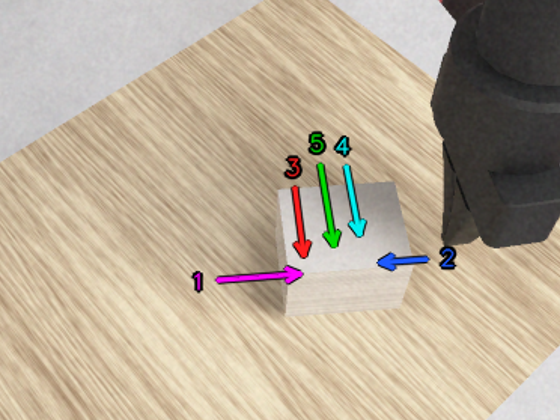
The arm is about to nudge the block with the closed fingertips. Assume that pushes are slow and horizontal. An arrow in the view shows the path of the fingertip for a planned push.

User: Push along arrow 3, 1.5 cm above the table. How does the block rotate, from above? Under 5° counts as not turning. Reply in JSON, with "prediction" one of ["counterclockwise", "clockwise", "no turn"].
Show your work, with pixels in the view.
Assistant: The push goes from (294, 188) to (303, 255).
In the view, it goes mostly down.
The center of mass is at (339, 249). Projected to the push's height, it's at (337, 260).
The push's line passes left of the center of mass.
Pushing down, left of the center of mass, turns it counterclockwise.
Answer: {"prediction": "counterclockwise"}
